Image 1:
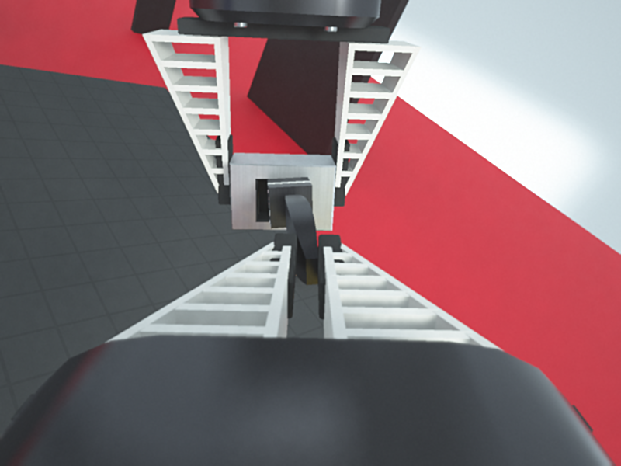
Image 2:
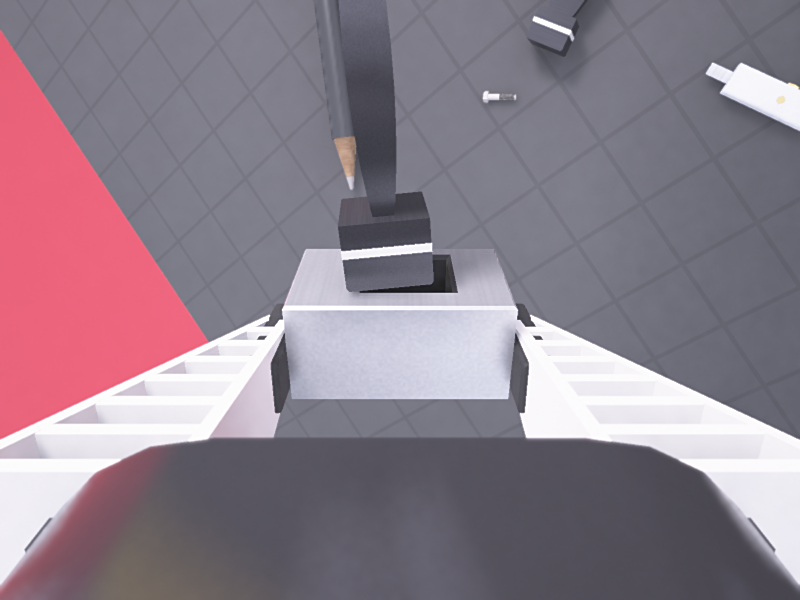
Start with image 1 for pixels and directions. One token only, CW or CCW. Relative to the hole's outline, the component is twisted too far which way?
CCW
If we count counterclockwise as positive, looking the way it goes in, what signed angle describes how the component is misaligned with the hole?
3°
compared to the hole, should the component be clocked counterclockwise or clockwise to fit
clockwise
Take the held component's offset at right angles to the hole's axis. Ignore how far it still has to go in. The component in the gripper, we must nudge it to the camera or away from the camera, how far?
Away from the camera, 2.5 mm.
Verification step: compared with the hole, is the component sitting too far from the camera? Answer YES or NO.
NO
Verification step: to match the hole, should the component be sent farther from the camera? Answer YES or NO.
YES
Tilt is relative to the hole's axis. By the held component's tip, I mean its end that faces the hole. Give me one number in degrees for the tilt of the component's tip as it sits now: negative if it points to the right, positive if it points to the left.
+5°
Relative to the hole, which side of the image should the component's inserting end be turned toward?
Right
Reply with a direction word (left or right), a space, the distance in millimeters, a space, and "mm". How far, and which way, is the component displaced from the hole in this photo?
right 4.4 mm
